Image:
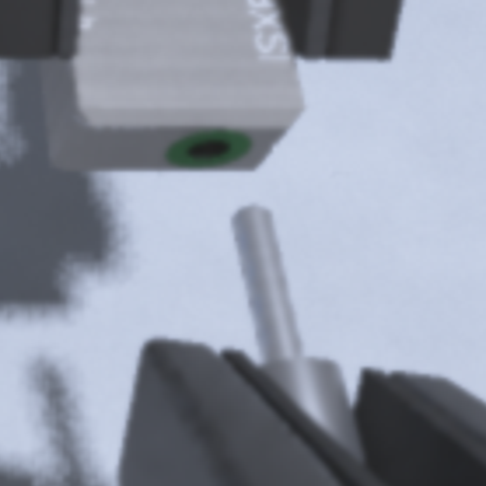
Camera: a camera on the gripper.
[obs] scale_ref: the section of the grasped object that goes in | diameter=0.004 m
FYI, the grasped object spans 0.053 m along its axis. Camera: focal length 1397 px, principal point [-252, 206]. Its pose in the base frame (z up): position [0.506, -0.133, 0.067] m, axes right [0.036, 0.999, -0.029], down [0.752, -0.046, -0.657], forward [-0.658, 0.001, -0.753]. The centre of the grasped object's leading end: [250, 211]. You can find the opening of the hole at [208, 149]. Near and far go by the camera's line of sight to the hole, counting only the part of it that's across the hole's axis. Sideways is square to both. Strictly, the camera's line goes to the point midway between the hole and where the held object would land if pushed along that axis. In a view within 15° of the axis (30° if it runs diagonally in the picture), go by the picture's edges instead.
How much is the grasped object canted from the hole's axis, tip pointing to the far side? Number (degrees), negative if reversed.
3

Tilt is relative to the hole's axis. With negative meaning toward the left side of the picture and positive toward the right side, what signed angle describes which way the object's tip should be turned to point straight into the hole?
+2°

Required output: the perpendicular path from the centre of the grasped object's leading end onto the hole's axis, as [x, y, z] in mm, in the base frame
[-0.2, -2.9, -0.5]

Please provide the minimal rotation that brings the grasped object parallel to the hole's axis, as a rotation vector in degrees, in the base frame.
[0, 4, -1]

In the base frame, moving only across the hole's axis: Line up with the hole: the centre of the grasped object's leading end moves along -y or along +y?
-y

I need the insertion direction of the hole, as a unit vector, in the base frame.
[-0.96, 0.03, 0.27]
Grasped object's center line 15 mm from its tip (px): [280, 348]
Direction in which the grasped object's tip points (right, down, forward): [-0.02, -0.88, 0.48]

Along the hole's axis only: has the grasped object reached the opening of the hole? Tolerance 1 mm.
No
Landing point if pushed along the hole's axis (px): [238, 146]
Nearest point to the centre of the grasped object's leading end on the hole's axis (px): [219, 214]
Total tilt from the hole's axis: 4°
